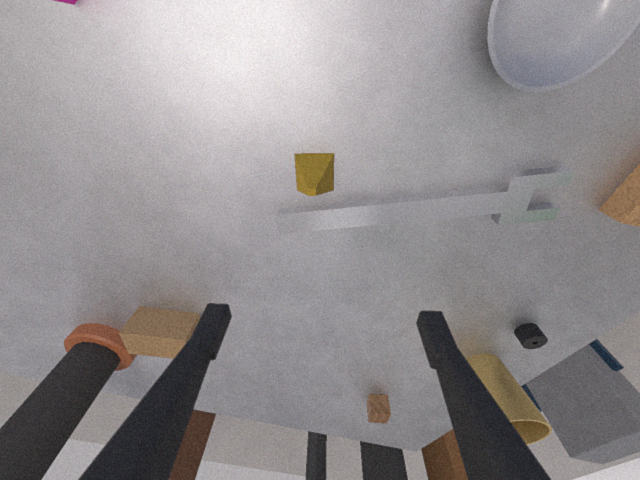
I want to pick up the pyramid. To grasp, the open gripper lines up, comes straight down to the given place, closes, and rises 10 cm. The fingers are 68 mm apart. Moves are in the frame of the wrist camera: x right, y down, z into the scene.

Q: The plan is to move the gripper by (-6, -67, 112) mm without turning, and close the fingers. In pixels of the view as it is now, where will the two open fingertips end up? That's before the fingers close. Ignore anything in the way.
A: (270, 187) and (357, 189)

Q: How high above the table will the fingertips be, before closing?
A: 34 mm

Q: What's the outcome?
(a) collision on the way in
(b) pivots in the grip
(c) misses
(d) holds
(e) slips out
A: d
